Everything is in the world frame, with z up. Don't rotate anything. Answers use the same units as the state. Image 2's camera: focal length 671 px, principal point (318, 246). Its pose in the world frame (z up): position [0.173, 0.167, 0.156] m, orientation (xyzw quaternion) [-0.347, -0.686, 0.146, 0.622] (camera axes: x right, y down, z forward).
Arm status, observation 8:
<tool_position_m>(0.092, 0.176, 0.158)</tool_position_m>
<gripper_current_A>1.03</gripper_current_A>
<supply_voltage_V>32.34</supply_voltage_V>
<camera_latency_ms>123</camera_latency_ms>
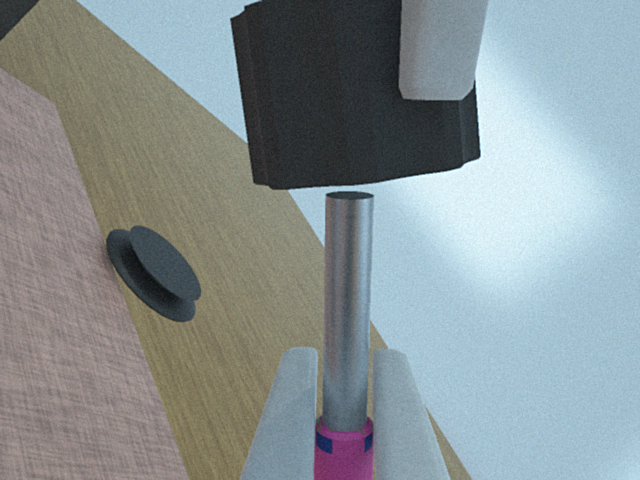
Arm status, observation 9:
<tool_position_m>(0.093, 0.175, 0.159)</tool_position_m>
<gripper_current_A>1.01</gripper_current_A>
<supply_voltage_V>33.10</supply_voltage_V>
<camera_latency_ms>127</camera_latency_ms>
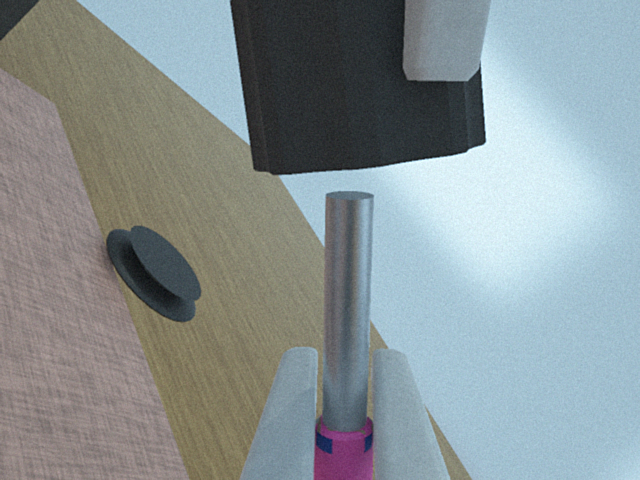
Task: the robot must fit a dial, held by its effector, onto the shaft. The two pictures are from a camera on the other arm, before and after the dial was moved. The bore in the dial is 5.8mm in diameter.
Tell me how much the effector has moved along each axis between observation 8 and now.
(0.001, -0.001, 0.001)
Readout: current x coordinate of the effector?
0.093
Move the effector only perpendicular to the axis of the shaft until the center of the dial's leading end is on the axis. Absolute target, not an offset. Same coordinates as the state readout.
(0.097, 0.173, 0.157)
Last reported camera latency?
127 ms
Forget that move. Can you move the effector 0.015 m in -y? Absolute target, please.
(0.093, 0.160, 0.159)
